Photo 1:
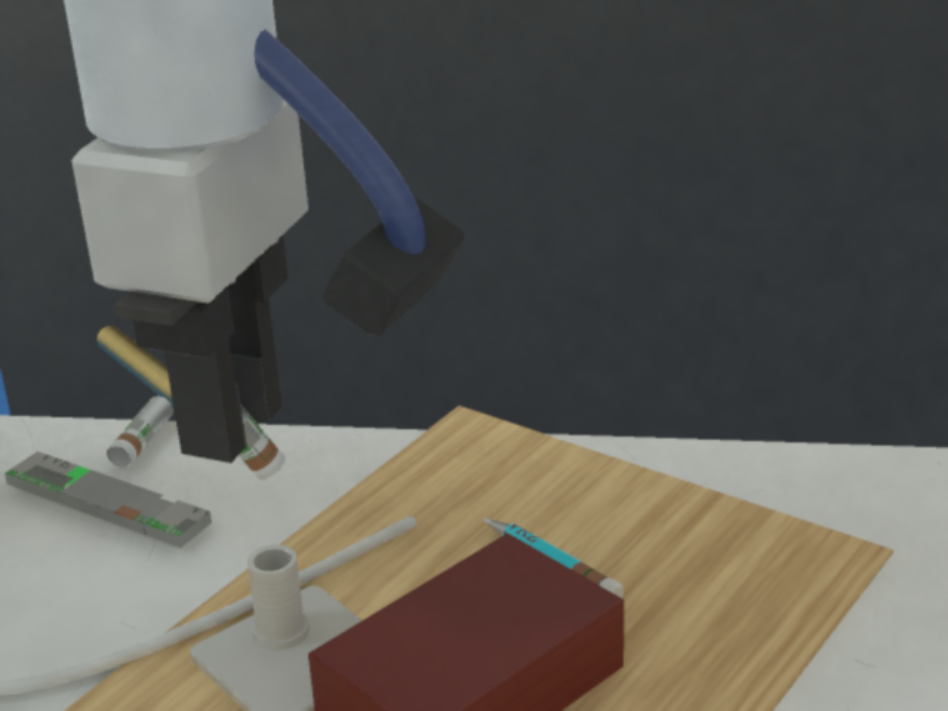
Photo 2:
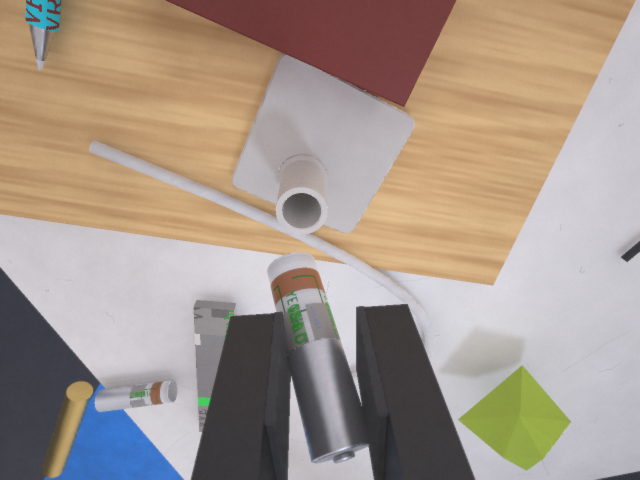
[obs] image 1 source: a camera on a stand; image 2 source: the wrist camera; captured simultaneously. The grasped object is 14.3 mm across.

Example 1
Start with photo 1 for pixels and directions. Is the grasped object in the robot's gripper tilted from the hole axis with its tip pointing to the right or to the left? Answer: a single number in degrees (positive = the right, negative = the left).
29.2

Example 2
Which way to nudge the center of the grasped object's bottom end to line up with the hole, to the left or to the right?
left
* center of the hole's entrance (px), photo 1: (271, 559)
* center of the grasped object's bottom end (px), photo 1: (271, 467)
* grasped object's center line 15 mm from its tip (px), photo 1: (250, 442)
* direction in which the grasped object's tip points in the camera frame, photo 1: [0.52, 0.72, 0.46]
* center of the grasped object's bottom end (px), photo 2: (290, 265)
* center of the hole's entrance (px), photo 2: (301, 211)
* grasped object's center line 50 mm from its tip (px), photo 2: (343, 453)
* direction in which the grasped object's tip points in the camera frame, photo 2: [-0.28, -0.79, 0.55]
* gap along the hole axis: 46 mm
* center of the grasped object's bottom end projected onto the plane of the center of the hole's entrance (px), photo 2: (295, 203)
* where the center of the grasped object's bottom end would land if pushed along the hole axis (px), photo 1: (282, 557)

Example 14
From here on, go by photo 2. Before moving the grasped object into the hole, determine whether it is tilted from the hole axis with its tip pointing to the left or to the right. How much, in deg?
left, 16.0°

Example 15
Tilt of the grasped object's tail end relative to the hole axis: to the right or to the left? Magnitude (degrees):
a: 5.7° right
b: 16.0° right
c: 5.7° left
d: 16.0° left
b
